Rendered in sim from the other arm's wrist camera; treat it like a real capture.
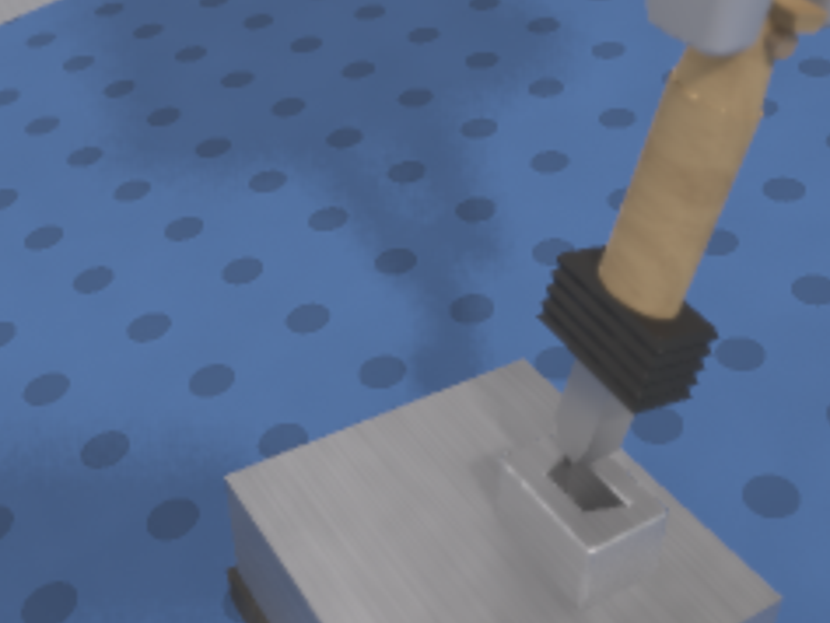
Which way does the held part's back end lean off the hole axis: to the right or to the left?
right

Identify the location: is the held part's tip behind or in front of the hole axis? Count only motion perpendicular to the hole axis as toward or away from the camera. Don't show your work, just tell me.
behind

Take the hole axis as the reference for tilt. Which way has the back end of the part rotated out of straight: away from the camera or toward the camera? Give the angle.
Away from the camera, 4°

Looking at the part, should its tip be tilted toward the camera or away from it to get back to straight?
away

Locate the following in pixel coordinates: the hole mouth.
(582, 483)

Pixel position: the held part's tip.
(572, 454)

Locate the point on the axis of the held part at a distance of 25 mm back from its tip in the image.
(630, 309)

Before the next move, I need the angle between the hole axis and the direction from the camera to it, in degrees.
45

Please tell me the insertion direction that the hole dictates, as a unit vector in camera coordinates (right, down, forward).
[-0.03, 0.79, 0.61]

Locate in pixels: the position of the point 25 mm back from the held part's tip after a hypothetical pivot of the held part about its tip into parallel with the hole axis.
(591, 308)

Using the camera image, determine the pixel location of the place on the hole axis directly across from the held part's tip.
(583, 480)

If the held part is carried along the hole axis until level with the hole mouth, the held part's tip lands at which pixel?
(572, 457)
